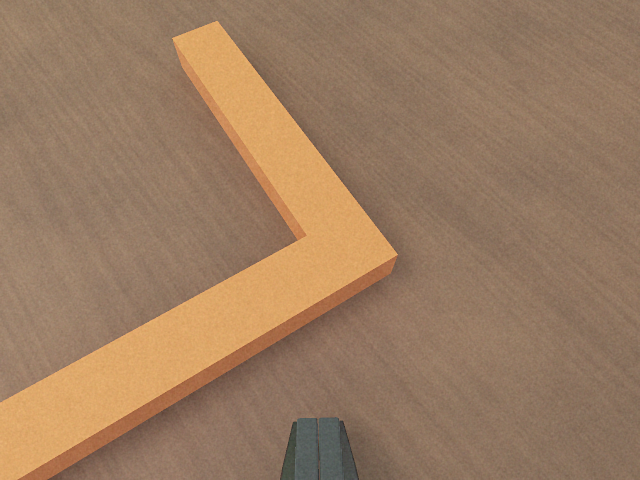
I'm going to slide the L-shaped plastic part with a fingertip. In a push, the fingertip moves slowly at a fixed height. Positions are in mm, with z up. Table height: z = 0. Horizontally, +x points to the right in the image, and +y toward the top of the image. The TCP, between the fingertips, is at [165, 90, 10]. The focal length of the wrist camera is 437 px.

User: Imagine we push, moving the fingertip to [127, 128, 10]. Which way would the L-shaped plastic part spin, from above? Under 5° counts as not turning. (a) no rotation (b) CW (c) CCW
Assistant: b
